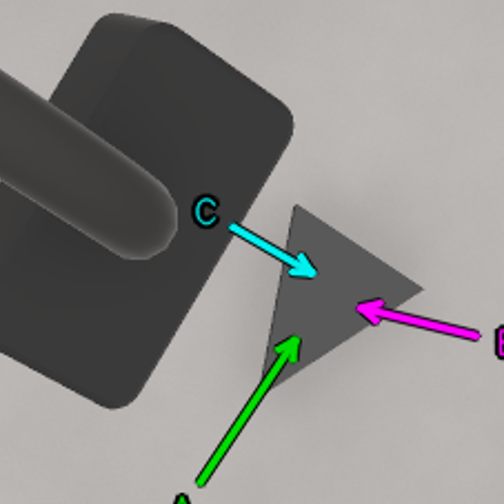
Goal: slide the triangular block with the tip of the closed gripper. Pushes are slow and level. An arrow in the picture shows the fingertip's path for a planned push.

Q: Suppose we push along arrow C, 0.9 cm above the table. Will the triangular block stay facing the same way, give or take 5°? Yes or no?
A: No
